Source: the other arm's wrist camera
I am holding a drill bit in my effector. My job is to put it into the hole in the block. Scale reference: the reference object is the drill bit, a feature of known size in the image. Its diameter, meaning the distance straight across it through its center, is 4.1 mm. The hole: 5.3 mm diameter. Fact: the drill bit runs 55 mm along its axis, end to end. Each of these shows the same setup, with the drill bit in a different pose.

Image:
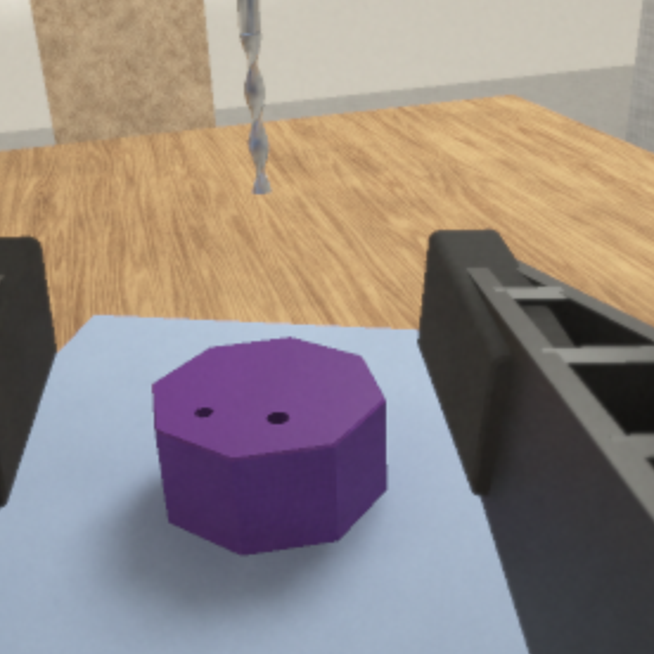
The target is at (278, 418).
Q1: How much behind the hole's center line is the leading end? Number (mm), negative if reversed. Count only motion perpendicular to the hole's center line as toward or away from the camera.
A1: 0.0

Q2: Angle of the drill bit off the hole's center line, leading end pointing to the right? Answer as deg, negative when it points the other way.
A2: 0
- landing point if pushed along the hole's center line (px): (278, 418)

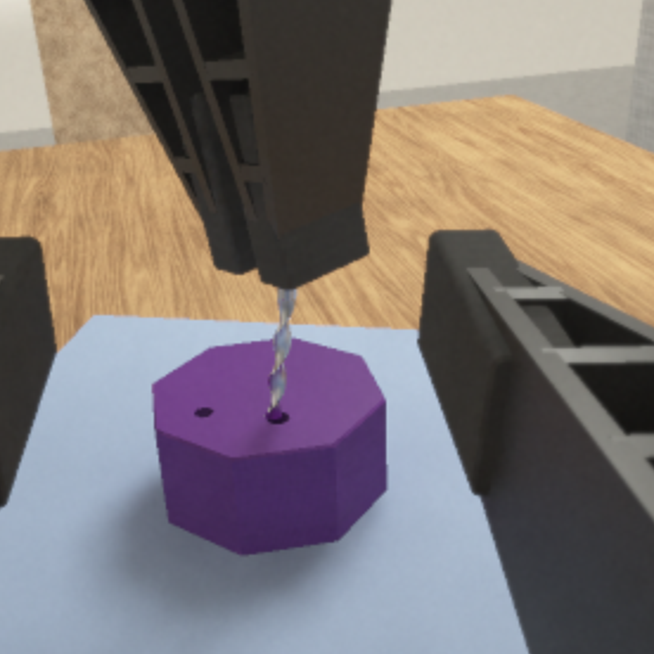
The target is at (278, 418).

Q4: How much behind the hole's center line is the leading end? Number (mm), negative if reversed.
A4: -1.9

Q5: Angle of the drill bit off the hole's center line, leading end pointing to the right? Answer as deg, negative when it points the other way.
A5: -9
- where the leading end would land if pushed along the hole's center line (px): (273, 422)

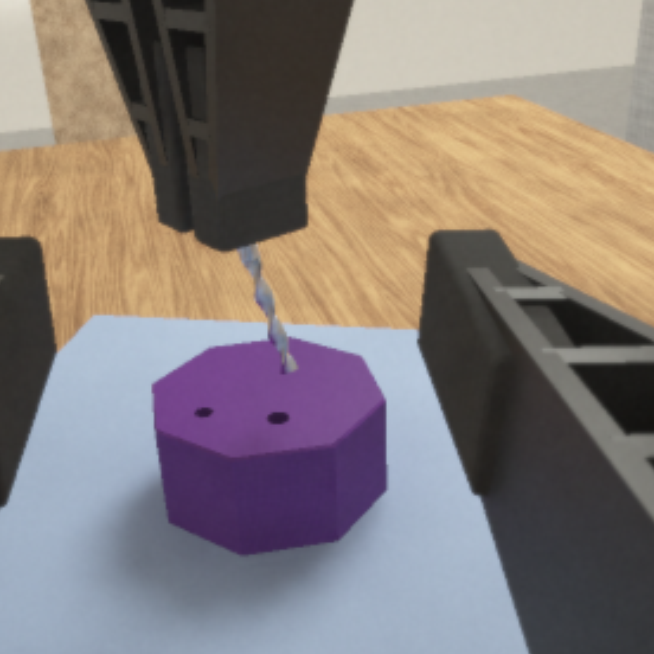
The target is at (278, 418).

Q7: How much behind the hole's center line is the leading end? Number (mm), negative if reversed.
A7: 1.6

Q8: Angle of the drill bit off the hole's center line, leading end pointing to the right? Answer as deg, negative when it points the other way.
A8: 12
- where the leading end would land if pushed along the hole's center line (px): (292, 413)

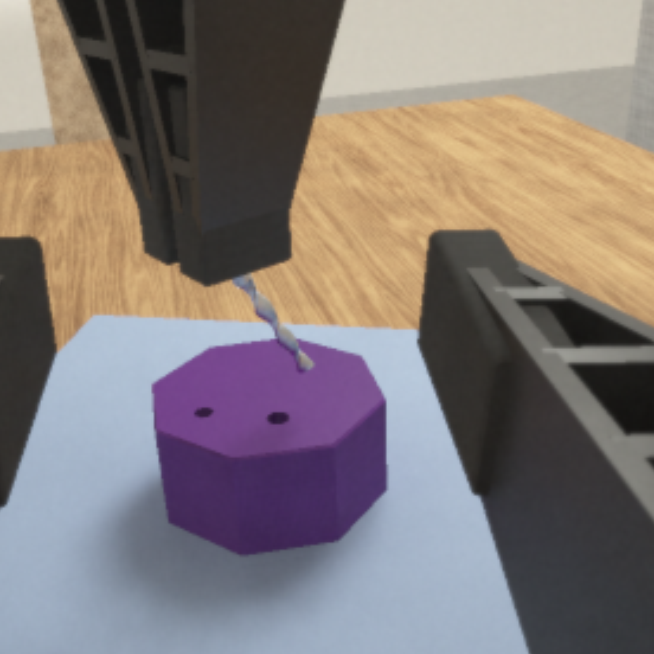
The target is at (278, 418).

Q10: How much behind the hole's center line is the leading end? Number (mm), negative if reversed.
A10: 5.4

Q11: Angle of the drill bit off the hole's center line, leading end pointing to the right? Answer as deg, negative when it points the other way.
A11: 24
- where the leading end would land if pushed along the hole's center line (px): (308, 403)

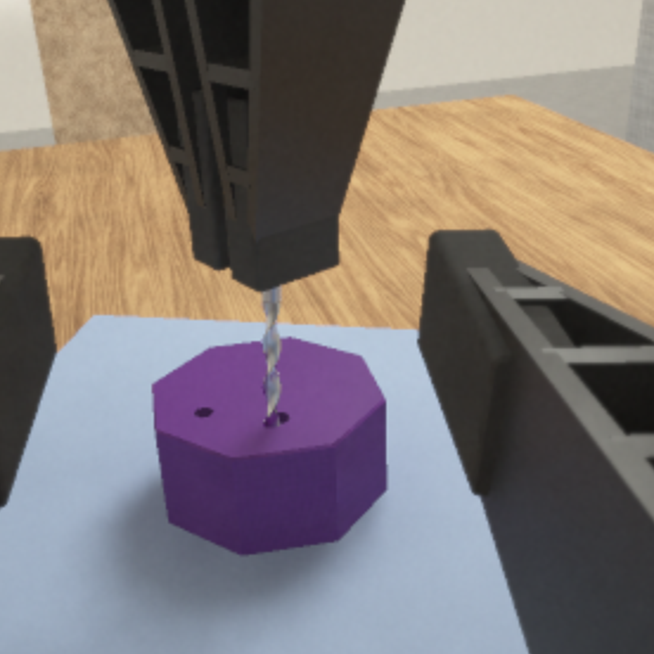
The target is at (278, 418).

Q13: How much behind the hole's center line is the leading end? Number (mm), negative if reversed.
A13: -3.4

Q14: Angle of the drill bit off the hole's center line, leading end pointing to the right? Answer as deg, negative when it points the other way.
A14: -4
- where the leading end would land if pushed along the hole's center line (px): (271, 426)

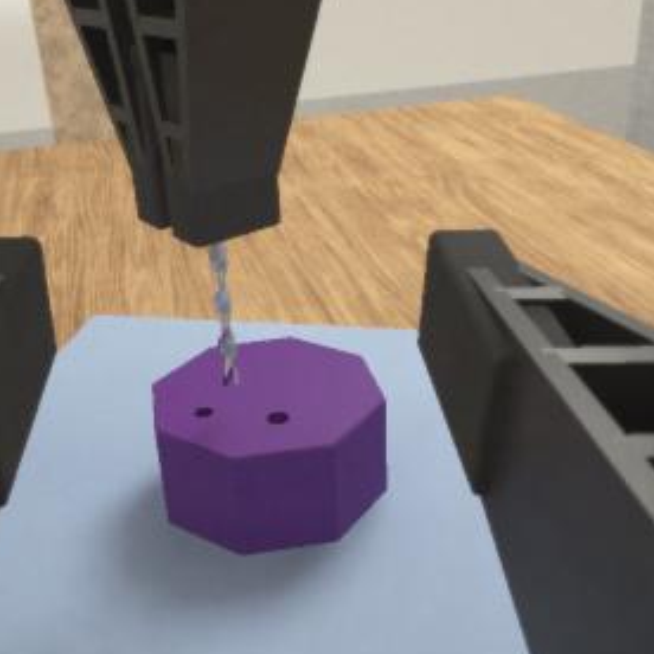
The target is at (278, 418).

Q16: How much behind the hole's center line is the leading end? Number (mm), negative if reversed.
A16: 3.6

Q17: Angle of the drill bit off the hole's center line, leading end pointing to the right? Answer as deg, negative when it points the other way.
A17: 0
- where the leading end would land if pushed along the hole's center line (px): (233, 413)

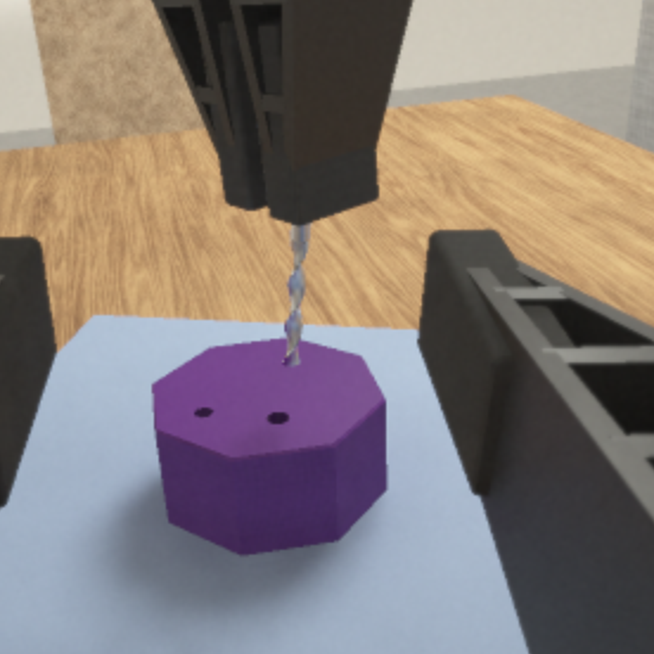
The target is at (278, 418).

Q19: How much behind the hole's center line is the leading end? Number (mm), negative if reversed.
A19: 3.6

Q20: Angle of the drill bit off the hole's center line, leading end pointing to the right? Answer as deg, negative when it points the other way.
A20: -7
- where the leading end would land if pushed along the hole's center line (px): (293, 408)

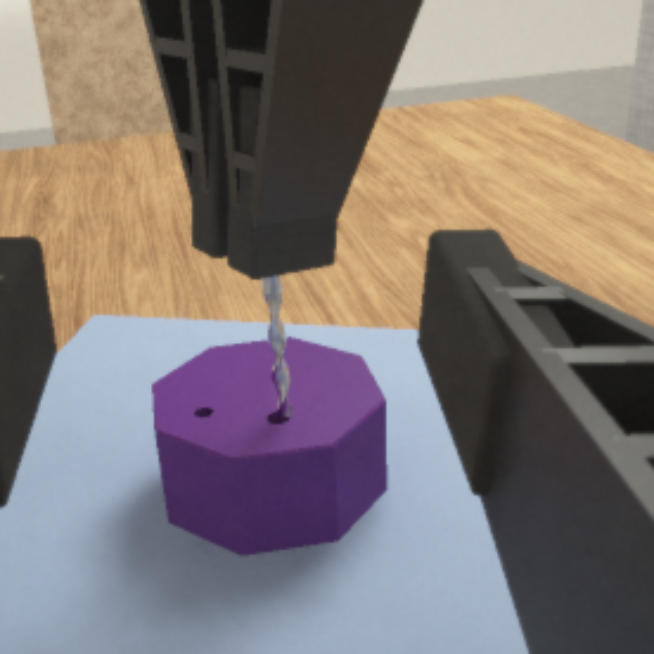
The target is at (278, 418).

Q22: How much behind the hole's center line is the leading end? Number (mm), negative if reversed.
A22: 0.7

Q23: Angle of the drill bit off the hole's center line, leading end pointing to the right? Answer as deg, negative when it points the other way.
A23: 1
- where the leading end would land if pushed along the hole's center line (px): (284, 416)
